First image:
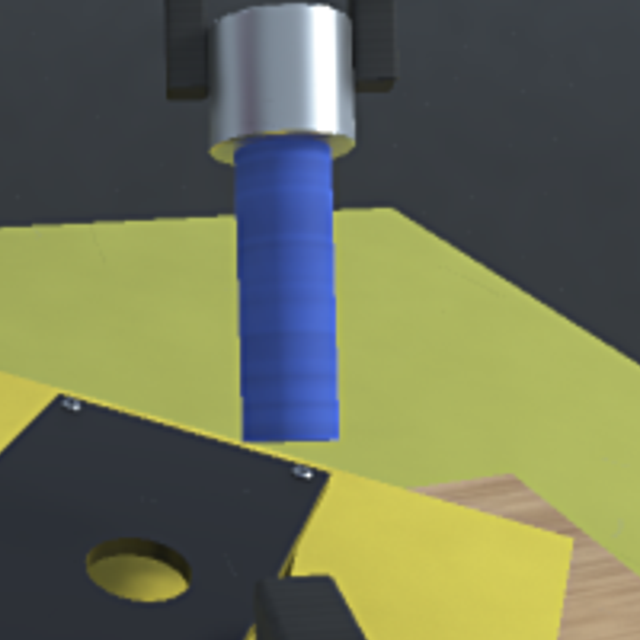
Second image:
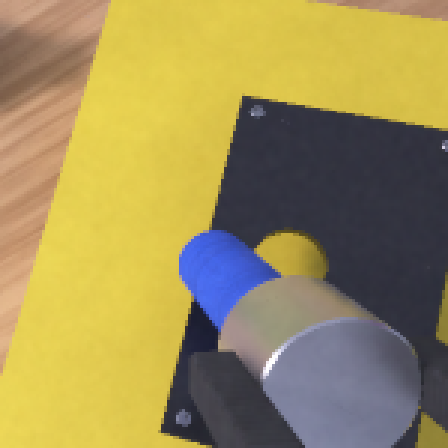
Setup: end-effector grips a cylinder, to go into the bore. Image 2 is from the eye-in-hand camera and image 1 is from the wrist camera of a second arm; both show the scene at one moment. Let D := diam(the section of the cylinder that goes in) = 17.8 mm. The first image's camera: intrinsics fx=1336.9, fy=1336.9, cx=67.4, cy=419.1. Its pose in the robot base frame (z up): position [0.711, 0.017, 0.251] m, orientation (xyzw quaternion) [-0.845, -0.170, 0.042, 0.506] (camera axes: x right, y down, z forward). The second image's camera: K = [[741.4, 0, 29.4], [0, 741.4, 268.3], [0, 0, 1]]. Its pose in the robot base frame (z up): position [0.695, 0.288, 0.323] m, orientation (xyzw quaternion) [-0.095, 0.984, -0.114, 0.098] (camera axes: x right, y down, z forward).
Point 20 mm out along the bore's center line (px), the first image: [152, 480]
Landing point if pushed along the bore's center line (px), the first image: [263, 567]
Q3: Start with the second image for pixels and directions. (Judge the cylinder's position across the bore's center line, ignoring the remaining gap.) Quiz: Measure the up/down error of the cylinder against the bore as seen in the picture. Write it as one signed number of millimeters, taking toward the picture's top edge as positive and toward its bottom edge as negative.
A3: -6.6 mm
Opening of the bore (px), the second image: [289, 262]
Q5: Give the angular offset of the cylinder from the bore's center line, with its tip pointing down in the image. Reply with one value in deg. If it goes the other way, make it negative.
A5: -30
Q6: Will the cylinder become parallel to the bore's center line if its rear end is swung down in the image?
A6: No
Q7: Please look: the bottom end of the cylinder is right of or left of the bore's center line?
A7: Left
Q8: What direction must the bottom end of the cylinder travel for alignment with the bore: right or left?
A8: Right
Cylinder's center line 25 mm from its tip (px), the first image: [286, 306]
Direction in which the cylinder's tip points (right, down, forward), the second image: [-0.02, -0.28, 0.96]
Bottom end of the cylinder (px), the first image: [290, 441]
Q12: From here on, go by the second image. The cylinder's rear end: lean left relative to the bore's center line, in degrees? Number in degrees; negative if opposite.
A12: -10
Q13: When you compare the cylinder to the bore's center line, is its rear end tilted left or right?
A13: Right
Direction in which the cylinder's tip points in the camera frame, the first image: [0.02, 1.00, -0.04]
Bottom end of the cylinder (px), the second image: [212, 263]
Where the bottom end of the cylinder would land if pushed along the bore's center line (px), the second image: [206, 287]
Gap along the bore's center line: 28.8 mm
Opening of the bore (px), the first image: [138, 568]
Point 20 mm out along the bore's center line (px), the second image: [302, 243]
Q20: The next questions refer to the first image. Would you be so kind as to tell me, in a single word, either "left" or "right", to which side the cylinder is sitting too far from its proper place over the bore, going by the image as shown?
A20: right
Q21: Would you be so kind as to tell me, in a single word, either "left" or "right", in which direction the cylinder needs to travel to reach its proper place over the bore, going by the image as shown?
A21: left
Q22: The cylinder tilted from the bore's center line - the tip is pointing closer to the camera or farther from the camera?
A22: Closer
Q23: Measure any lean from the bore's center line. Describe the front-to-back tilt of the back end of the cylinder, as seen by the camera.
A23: Leaning away from the camera
